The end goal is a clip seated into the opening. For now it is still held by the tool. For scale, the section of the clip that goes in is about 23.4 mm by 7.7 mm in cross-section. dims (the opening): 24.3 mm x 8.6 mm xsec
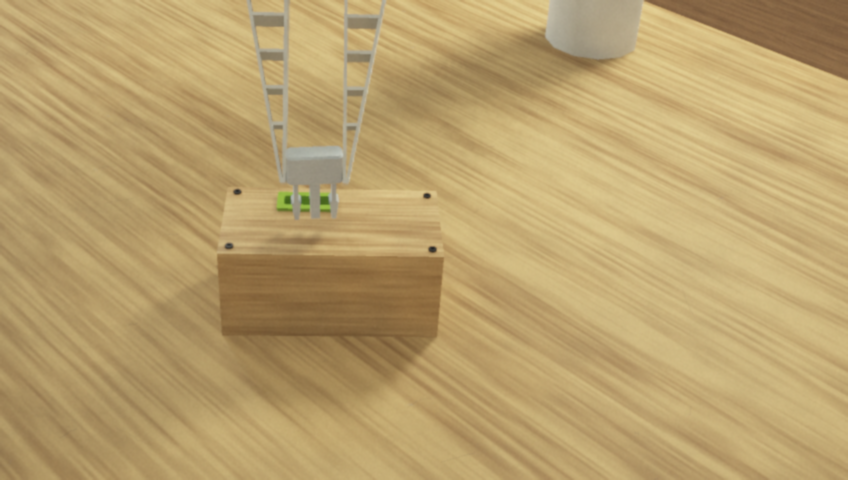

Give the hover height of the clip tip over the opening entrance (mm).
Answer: 6
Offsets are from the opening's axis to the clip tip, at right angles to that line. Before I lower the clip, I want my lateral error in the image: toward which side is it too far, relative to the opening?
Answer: The right.
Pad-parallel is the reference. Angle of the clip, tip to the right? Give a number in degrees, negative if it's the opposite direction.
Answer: 0
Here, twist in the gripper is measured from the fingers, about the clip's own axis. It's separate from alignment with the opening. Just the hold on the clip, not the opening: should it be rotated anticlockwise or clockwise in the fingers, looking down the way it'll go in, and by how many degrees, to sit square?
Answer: Clockwise, 5°
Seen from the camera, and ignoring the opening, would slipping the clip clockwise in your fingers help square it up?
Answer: Yes
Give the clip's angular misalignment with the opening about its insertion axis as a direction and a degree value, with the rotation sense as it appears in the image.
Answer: anticlockwise 5 deg
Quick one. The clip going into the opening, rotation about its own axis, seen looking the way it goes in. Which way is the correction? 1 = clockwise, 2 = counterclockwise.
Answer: 1
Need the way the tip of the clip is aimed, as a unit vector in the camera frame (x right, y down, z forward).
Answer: [-0.05, 0.78, 0.62]
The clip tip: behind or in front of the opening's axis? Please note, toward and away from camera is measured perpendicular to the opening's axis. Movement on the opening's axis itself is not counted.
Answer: in front
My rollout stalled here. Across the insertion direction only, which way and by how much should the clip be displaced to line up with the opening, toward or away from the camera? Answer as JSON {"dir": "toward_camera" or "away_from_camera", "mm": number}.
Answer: {"dir": "away_from_camera", "mm": 22}
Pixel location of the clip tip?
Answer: (315, 214)
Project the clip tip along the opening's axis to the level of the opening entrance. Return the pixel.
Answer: (315, 224)
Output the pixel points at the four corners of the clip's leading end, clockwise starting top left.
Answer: (293, 211), (335, 209), (336, 218), (294, 220)
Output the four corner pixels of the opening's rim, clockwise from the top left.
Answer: (284, 195), (330, 196), (330, 205), (283, 204)
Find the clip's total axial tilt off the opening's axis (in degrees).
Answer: 3
